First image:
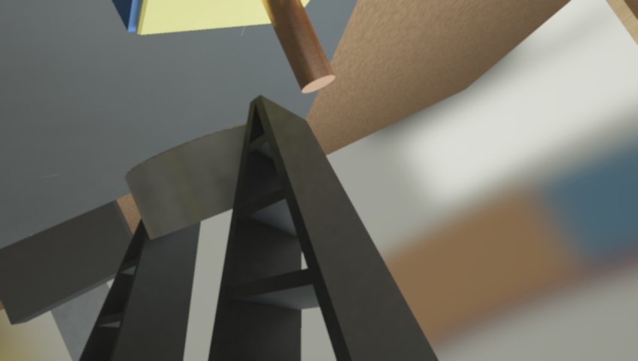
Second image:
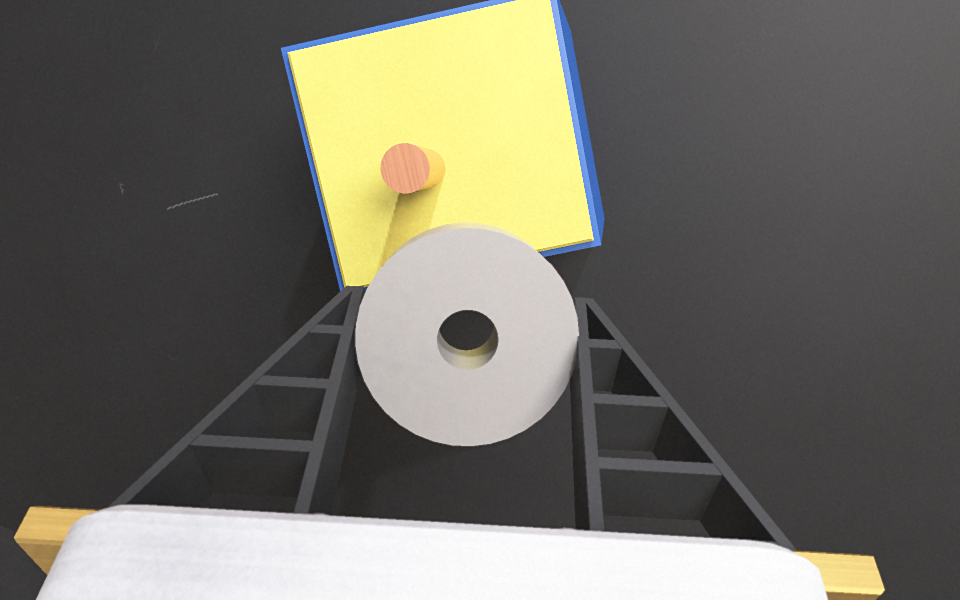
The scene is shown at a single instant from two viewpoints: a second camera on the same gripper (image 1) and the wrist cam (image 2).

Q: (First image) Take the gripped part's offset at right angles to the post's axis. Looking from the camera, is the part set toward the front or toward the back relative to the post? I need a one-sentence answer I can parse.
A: It is set toward the front.
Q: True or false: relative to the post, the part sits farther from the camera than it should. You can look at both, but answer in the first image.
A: False
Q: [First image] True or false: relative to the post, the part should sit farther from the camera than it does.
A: True
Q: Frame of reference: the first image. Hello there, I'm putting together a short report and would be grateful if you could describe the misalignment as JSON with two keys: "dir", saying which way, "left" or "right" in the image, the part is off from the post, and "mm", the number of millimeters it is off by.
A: {"dir": "left", "mm": 33.4}
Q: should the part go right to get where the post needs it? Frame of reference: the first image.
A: yes
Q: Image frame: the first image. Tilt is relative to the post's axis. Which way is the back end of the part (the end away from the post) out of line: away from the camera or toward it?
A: Away from the camera
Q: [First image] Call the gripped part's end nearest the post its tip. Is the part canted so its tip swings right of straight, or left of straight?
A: Right
